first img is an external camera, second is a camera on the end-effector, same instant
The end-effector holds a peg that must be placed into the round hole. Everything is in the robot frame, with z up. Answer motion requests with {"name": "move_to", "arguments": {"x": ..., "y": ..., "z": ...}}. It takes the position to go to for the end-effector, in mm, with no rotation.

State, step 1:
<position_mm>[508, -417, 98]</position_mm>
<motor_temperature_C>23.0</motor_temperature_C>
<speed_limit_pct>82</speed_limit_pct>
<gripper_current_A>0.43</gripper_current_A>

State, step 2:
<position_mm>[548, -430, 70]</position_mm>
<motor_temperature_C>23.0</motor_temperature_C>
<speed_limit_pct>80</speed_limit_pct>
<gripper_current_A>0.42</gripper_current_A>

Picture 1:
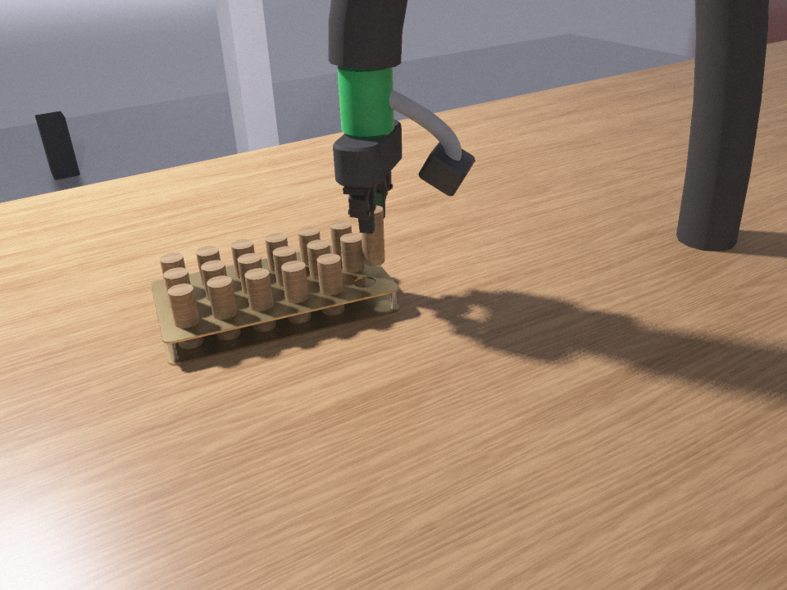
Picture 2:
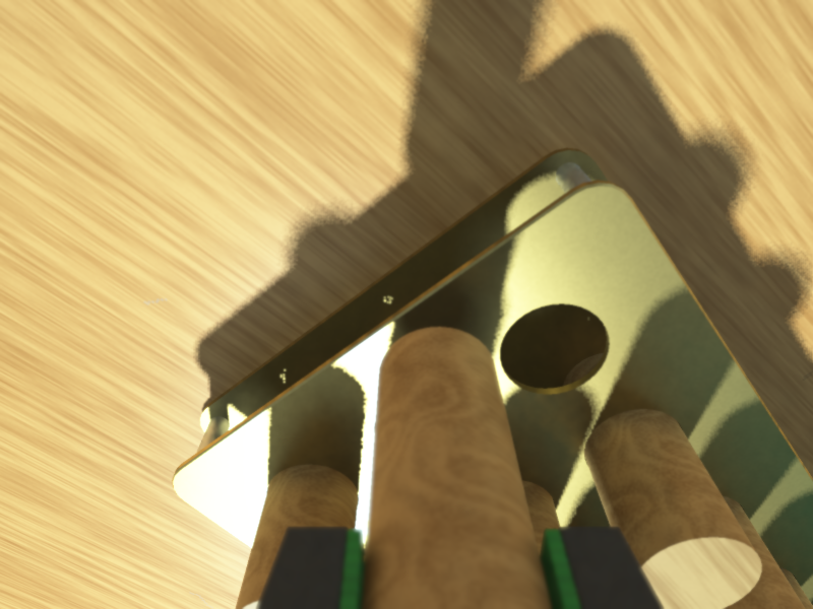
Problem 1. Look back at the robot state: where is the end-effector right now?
[548, -430, 70]
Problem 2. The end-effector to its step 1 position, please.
{"name": "move_to", "arguments": {"x": 508, "y": -417, "z": 98}}
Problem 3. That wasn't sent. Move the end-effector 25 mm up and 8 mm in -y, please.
{"name": "move_to", "arguments": {"x": 548, "y": -438, "z": 95}}
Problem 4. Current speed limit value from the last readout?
80%
